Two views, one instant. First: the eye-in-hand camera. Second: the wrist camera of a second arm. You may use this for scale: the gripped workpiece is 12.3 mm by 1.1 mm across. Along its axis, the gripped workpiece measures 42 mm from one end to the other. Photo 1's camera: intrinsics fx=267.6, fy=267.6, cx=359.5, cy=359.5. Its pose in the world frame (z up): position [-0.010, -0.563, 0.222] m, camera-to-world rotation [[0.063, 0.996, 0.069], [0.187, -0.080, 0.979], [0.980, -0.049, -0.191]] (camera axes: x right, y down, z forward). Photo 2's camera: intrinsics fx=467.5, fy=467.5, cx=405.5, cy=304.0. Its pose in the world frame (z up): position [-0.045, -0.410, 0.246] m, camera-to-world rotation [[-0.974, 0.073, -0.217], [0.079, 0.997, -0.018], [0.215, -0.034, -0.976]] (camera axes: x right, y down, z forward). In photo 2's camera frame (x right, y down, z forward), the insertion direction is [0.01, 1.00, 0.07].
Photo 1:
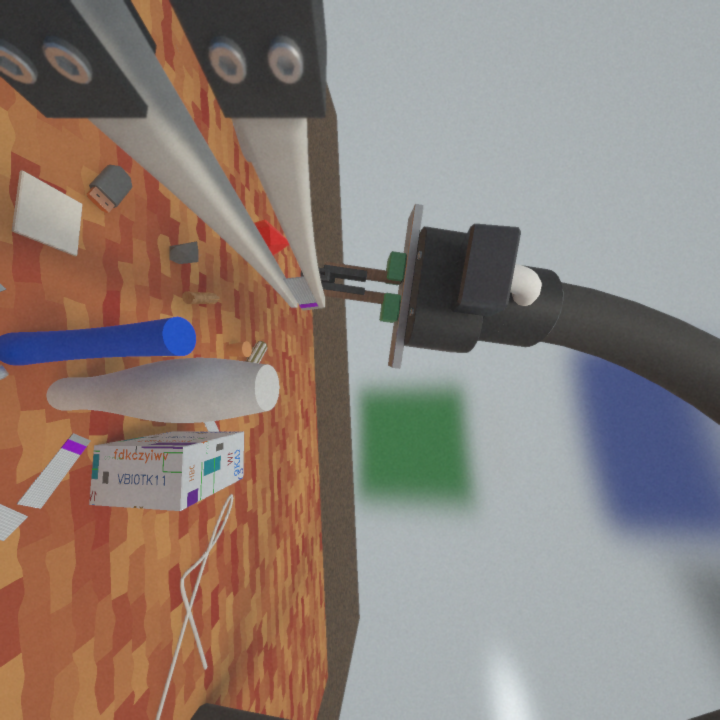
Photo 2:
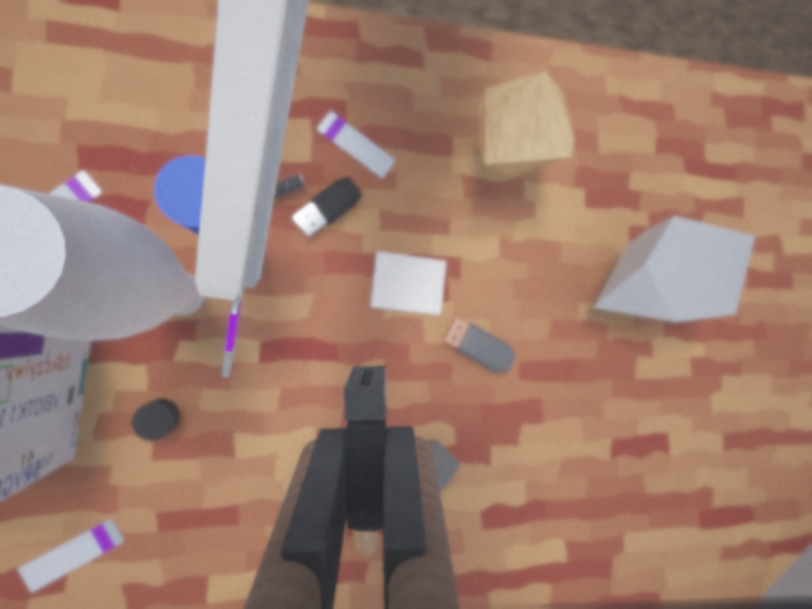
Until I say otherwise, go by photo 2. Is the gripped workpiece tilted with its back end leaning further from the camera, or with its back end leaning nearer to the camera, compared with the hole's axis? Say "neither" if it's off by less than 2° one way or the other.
nearer
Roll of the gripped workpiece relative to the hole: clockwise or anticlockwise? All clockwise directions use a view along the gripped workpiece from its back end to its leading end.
anticlockwise
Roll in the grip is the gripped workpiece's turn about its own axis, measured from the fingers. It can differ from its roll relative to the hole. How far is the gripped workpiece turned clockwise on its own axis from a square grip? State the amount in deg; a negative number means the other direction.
-7
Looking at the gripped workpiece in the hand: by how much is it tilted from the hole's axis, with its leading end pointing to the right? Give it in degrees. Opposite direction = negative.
-10
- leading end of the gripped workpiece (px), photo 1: [312, 308]
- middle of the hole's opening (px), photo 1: [314, 272]
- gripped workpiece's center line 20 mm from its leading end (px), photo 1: [305, 296]
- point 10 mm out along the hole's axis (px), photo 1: [310, 267]
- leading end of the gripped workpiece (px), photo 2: [228, 364]
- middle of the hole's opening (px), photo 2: [366, 376]
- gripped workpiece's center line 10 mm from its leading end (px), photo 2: [236, 306]
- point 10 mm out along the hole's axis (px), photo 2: [365, 318]
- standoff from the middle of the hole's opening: 2.9 mm
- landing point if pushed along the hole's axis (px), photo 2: [229, 382]
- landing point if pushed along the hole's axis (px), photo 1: [313, 309]
